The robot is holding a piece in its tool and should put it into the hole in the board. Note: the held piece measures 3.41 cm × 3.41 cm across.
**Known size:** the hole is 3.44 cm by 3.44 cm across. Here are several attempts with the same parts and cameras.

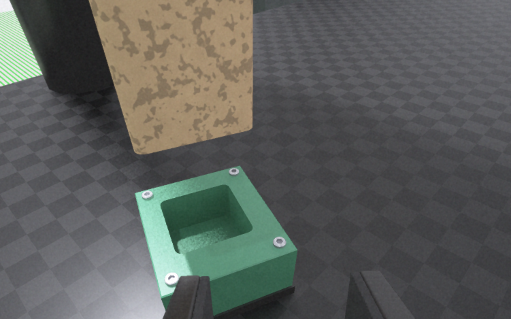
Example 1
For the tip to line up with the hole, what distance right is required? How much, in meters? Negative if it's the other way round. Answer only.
0.002

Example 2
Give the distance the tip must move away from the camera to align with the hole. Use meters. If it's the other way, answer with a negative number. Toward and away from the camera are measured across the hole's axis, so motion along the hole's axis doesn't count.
0.010

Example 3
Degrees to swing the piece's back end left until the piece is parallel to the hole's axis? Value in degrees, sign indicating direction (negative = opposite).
0

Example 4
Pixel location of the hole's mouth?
(204, 215)

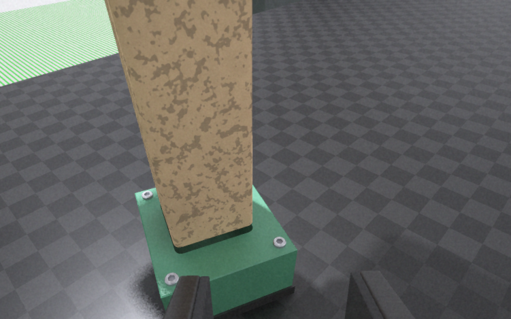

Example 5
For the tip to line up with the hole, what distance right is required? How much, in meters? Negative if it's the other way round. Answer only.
0.000

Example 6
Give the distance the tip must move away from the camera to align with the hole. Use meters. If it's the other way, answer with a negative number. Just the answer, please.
0.000

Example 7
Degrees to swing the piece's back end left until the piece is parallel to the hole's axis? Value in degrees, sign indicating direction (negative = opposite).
0

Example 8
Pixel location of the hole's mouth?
(204, 215)

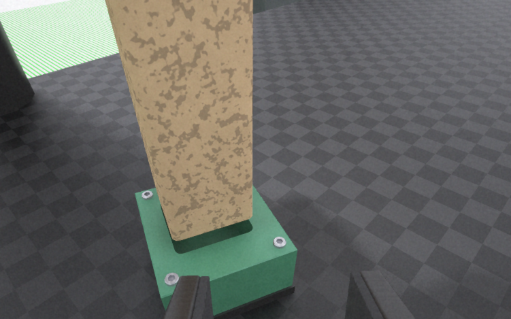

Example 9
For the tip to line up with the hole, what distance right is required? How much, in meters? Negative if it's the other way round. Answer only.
0.000

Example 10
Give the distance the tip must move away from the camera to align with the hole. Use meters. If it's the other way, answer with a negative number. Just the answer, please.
0.000

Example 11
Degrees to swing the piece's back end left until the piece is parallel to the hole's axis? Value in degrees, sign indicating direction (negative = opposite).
0

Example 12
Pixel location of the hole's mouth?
(204, 215)

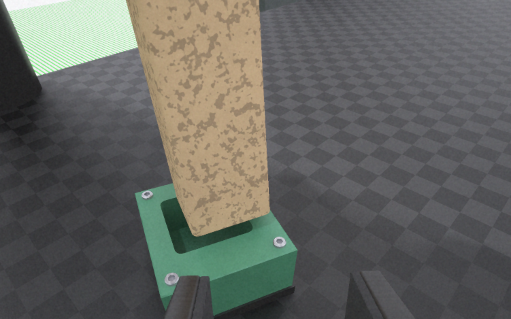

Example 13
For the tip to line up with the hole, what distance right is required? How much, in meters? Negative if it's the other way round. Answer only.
-0.008

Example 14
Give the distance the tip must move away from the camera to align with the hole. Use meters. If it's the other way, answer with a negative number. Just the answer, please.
-0.002

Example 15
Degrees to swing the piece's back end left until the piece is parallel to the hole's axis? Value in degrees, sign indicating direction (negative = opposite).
-3

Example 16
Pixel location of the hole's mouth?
(204, 215)

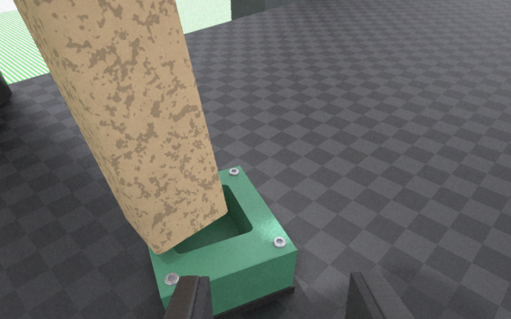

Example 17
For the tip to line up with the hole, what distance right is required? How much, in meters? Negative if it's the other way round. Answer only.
0.012

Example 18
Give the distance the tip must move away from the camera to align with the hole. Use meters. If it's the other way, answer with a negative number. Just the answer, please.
0.002

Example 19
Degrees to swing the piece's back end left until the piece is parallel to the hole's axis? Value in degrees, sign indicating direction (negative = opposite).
-7

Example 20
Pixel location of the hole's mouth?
(204, 215)

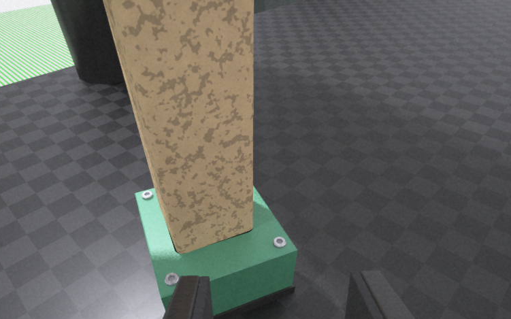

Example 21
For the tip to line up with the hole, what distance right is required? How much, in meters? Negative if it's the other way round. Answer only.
0.000

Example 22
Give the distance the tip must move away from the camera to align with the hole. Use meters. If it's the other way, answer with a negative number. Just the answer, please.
0.000

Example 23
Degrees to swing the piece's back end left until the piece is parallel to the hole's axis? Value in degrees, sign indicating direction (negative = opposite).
0

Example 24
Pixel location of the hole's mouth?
(204, 215)
